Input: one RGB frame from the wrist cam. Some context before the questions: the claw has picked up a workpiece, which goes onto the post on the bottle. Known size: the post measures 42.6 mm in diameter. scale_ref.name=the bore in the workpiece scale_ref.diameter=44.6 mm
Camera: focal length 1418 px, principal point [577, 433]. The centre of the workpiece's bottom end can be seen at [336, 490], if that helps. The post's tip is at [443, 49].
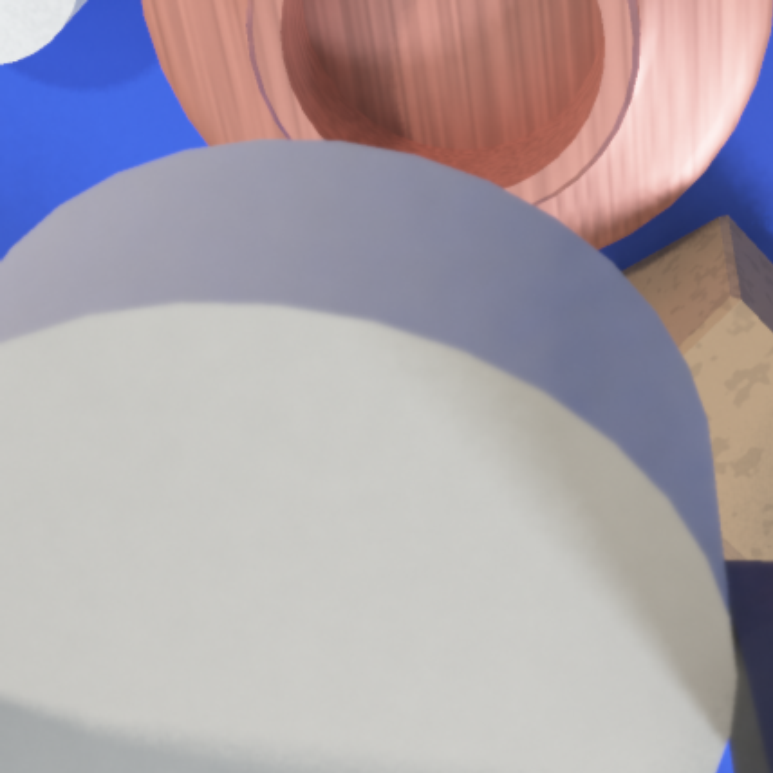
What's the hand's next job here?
It's lined up and straight, so slide it straight on.

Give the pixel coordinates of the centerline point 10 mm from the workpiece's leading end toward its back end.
[309, 596]

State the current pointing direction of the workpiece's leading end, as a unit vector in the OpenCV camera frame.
[0.01, -0.57, 0.82]

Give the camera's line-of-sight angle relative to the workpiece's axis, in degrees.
39°

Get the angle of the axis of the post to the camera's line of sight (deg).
21°

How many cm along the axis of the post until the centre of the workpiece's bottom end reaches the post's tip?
7.8 cm

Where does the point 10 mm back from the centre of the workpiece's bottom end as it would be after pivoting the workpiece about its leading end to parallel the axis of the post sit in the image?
[309, 597]

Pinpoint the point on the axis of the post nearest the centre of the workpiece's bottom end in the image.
[330, 488]

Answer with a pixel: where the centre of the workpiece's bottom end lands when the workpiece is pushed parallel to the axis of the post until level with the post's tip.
[446, 50]
